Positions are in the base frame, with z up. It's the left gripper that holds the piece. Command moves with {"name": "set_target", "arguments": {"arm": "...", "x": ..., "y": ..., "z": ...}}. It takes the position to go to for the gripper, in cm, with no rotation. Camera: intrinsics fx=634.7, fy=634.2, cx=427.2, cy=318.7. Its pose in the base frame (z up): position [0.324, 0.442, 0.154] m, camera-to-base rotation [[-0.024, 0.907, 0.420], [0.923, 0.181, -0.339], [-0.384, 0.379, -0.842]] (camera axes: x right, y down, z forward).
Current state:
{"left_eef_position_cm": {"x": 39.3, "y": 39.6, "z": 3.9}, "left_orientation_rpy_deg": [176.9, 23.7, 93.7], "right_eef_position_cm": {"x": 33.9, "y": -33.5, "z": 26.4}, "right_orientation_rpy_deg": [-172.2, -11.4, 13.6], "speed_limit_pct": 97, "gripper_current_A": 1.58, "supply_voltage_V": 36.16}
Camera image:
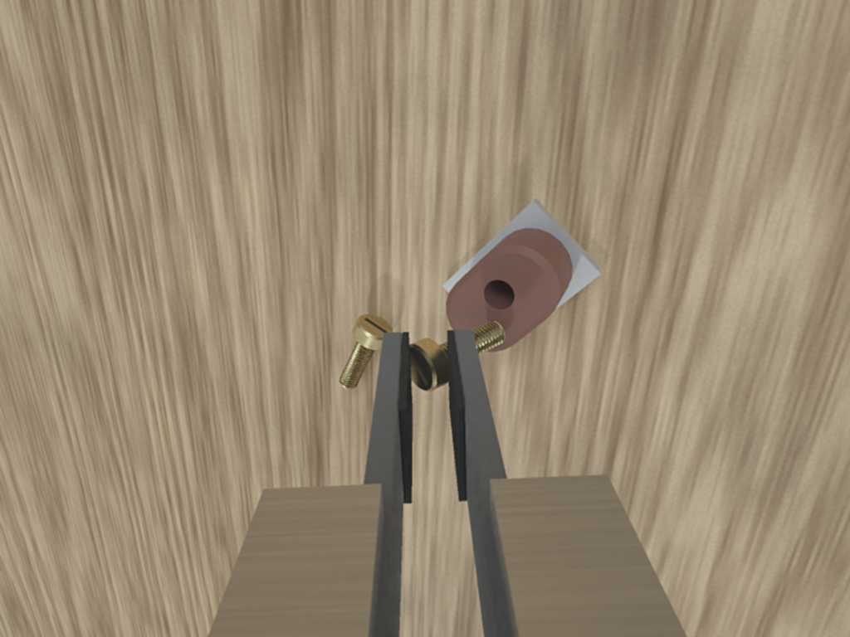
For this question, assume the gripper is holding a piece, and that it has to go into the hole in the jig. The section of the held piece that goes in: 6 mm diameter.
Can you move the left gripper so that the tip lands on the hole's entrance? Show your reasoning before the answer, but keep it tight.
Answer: Now at {"x": 39.3, "y": 39.6, "z": 3.9}
Move by {"x": -0.9, "y": -0.1, "z": -0.1}
x: 39.3 - 0.9 = 38.4
y: 39.6 - 0.1 = 39.5
z: 3.9 - 0.1 = 3.8
Answer: {"name": "set_target", "arguments": {"arm": "left", "x": 38.4, "y": 39.5, "z": 3.8}}
